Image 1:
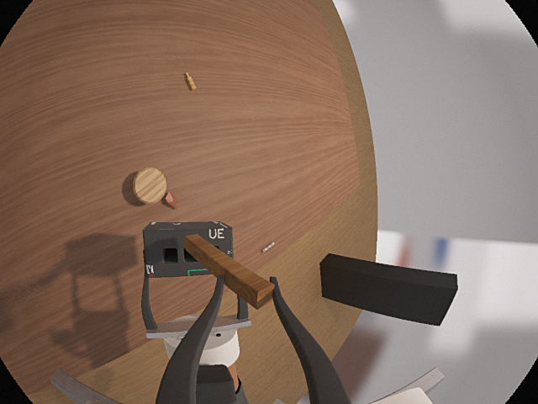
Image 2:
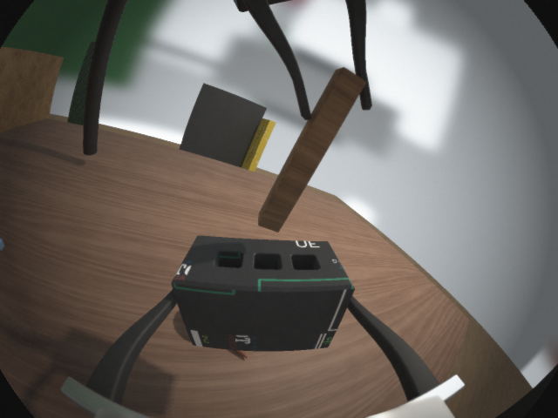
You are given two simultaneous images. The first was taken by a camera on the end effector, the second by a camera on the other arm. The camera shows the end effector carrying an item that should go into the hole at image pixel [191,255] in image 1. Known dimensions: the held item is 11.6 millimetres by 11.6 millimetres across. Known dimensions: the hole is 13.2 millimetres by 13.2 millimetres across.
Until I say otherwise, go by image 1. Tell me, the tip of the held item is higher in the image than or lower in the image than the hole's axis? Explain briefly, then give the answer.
Tip at (191, 241), hole at (191, 255)
Gap along the axis ≈ 13.8 mm
Pushed straight in, it lands at (190, 238)
Its miss has a component of 16.7 px up in the image
Scale that way ≈ 1.12 px/mm
Offset = 16.7 / 1.12 = 14.9 mm
Final answer: Higher
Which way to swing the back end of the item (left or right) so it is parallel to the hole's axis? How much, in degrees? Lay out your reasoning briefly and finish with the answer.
Tip at (191, 241)
50 mm back along its center line: (227, 270)
If it were straight, that would be at (198, 261)
The difference has a component of 29.7 px right
At about 1.72 px/mm, that's 29.7 / 1.72 = 17.3 mm
Its back end leans asin(17.3 / 50) = 20° that way, so its tip points left
Final answer: Left, 20 deg
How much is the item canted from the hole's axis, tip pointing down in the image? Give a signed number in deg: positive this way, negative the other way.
-10
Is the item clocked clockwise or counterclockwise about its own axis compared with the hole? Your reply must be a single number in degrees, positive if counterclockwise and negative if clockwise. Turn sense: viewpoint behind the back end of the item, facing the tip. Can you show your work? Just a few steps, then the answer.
Across its tip, its midline runs from (184, 243) to (197, 240)
Matched to the hole, that would run from (184, 242) to (197, 240)
So it's rolled about 2° counterclockwise
Final answer: +2
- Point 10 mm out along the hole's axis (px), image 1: (192, 258)
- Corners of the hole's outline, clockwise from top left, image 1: (183, 248), (198, 247), (199, 261), (184, 262)
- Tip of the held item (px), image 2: (268, 222)
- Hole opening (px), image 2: (267, 260)
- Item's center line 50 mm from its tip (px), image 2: (316, 135)
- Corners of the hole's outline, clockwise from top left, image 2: (254, 252), (279, 253), (282, 269), (253, 268)
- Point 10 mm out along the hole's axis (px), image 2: (268, 243)
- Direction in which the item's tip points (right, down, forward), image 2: [-0.44, 0.78, 0.44]
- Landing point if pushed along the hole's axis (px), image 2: (266, 245)
